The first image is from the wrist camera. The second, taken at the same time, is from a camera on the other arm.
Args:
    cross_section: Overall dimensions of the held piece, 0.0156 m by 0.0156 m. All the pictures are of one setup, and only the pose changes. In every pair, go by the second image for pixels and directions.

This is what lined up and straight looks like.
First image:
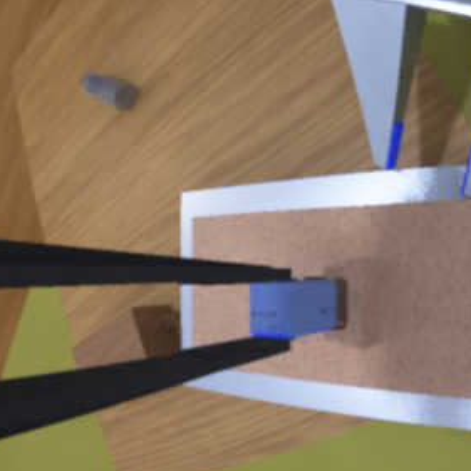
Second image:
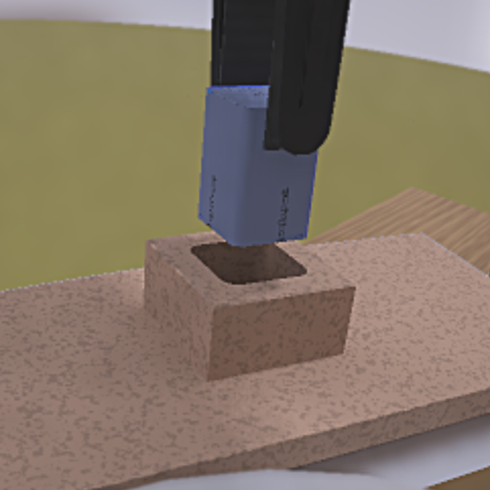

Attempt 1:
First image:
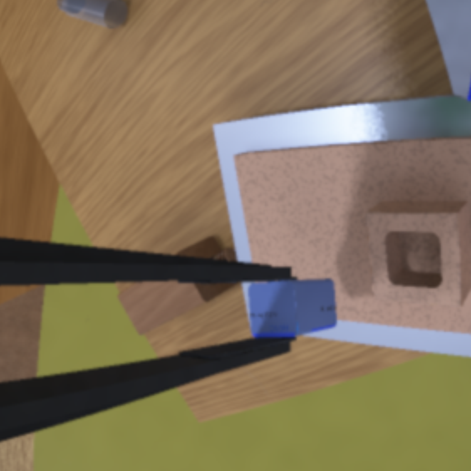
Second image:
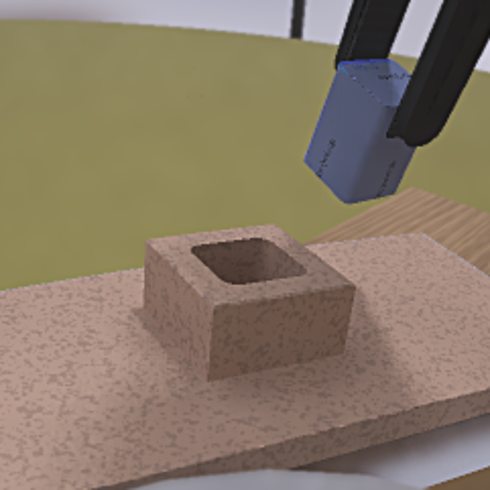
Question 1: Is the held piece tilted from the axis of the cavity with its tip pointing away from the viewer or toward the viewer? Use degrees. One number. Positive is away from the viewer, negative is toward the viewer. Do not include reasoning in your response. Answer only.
17
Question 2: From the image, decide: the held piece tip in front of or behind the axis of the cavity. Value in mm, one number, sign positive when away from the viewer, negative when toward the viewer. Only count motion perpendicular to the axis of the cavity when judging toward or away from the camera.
28
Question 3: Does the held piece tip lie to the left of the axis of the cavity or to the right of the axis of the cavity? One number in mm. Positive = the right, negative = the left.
18
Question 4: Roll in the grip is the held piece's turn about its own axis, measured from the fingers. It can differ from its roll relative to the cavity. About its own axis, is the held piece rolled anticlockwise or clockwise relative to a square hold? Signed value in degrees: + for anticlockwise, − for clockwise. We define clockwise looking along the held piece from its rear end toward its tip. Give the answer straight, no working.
5
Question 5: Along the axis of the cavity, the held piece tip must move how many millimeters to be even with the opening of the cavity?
10 mm
